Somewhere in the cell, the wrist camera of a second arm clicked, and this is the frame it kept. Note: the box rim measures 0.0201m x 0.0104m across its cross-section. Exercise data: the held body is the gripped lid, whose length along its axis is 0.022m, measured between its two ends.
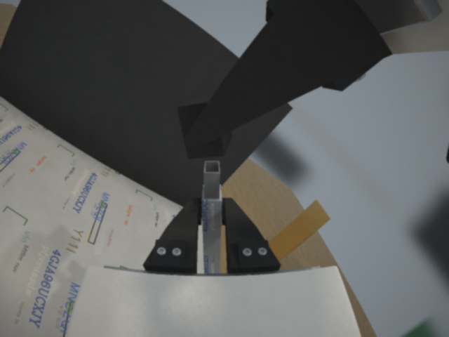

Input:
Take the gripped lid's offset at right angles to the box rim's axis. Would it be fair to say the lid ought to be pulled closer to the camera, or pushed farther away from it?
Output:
pushed
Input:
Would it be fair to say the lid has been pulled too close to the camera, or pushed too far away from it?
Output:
pulled
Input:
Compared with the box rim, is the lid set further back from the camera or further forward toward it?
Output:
Further forward
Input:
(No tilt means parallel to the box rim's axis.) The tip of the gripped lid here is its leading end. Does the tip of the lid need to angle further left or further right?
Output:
Further left
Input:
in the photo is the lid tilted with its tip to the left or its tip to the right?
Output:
right
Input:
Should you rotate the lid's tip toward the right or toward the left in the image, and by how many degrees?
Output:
Toward the left, 10°
